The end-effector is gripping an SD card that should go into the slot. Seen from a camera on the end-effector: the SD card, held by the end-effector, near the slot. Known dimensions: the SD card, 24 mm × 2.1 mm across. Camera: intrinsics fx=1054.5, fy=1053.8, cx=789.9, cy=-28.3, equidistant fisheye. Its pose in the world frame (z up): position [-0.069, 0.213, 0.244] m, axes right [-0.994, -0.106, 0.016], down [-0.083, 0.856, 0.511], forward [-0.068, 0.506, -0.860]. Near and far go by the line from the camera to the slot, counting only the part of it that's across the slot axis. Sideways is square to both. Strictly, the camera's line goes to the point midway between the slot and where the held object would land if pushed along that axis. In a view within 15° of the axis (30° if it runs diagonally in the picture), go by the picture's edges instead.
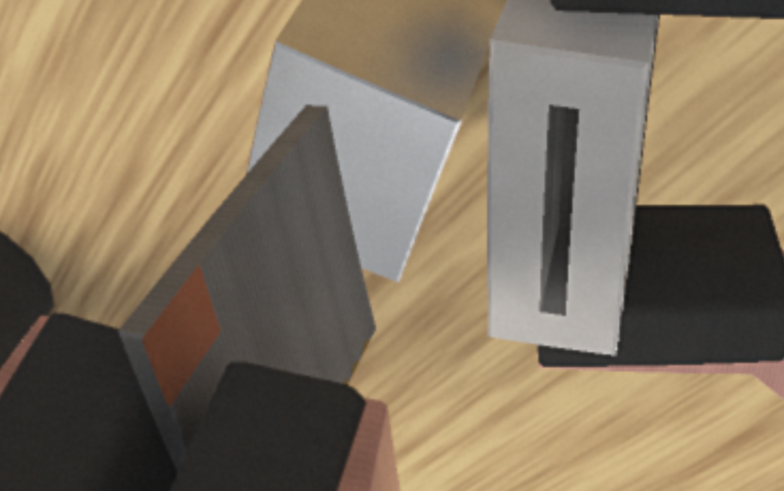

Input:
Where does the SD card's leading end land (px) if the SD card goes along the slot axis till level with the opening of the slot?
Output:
(347, 211)
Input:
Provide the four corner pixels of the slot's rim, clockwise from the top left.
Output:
(548, 104), (579, 108), (565, 315), (539, 312)
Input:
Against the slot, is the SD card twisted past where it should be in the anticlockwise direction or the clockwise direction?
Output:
anticlockwise
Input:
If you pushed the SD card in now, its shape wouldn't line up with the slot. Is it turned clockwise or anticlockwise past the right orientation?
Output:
It's turned anticlockwise past it.
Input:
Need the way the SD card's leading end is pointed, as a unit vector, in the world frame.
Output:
[-0.04, 0.18, -0.98]
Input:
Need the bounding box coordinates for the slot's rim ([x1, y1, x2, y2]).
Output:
[539, 104, 579, 315]
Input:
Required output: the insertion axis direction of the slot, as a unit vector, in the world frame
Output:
[0.00, 0.06, -1.00]
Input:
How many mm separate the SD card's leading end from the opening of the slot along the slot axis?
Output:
2 mm
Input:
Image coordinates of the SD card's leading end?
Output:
(342, 222)
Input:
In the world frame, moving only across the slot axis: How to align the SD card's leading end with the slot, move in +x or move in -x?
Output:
-x
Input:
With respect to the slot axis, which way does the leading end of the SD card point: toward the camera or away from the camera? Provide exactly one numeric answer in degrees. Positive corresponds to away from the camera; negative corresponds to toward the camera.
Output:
6
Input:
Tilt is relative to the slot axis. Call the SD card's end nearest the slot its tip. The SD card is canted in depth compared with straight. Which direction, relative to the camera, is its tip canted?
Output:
Away from the camera
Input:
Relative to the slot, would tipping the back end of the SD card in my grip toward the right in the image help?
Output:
Yes
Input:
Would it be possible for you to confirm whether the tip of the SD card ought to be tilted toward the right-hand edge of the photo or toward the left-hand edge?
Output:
It ought to be tilted toward the left-hand edge.
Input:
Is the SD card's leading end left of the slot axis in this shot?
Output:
Yes
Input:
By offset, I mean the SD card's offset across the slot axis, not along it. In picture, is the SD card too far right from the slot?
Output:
No
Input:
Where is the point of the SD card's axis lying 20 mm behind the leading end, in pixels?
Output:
(252, 362)
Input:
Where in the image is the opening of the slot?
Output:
(557, 219)
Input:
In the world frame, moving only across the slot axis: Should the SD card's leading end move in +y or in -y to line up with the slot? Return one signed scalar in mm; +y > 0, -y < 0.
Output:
-2
